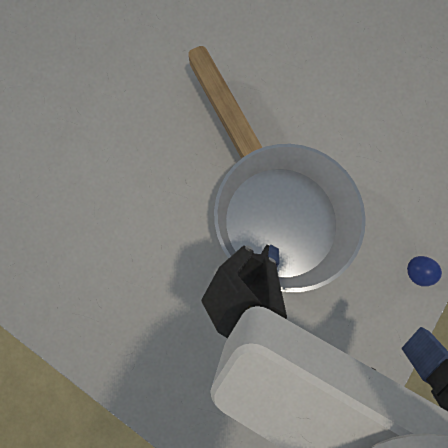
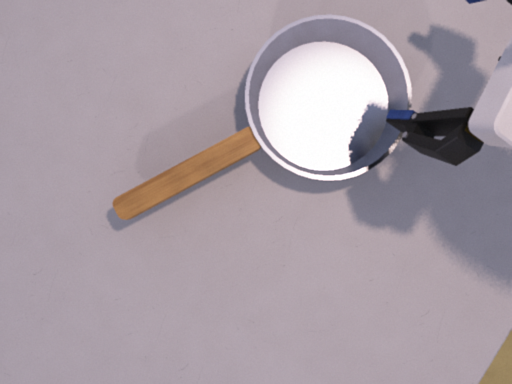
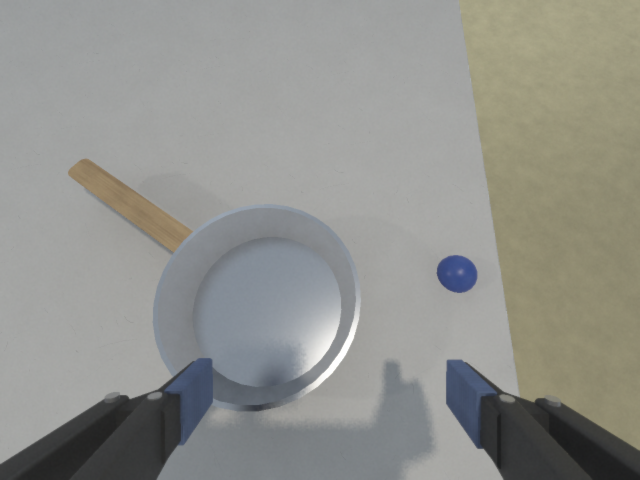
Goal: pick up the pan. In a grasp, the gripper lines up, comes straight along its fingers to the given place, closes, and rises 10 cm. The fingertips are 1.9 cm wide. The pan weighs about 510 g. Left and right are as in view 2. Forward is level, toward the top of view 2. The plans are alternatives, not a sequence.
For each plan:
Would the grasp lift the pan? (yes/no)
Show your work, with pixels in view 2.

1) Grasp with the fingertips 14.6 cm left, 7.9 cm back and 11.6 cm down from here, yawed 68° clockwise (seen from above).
Open fingertips: (192, 163) and (301, 173)
Their height above the table: -1.5 cm
Way in: a finger hits the pan at (171, 195).
Answer: no

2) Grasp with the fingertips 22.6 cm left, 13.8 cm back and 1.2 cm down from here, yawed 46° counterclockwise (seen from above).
Open fingertips: (125, 167) and (167, 295)
Their height above the table: 8.9 cm
Way in: clear.
Between the pads: nothing. They close 5.2 cm short of it.
Answer: no
